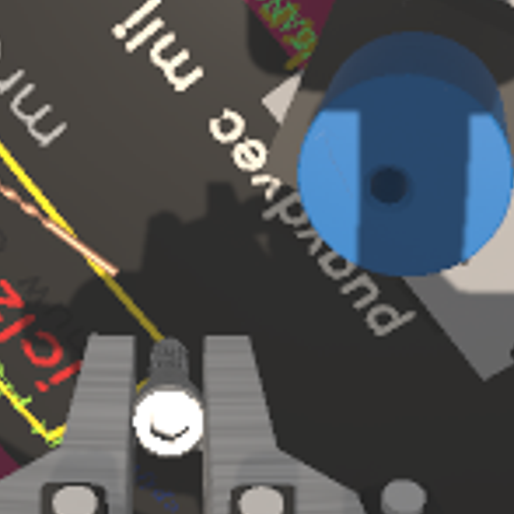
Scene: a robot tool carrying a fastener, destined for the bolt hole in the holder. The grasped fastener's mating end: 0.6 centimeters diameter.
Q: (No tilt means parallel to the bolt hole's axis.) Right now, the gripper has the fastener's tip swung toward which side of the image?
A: Left

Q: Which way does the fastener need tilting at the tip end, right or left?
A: Right

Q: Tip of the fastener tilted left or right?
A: Left

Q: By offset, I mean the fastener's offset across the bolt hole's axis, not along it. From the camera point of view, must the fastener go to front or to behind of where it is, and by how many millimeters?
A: To front, 29.6 mm

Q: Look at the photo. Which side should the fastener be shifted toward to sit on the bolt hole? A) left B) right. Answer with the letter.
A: B

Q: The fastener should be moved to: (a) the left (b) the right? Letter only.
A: b

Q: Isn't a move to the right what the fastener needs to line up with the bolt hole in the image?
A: Yes

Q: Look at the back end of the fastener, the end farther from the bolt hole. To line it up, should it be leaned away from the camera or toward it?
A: Away

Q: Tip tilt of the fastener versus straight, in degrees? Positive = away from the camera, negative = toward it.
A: +27°

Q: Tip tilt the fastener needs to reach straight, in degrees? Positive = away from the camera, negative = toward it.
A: -27°
